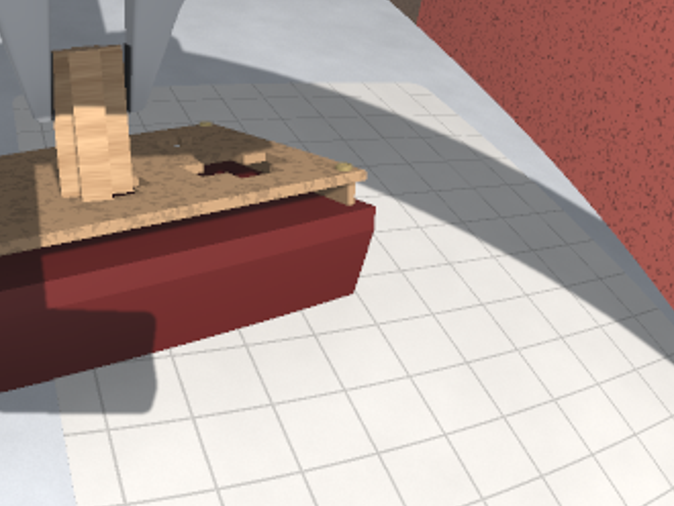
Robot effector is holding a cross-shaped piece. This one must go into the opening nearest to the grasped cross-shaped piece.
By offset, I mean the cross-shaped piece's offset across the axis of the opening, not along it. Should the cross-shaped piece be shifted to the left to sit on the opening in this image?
No

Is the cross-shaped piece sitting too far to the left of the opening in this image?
Yes
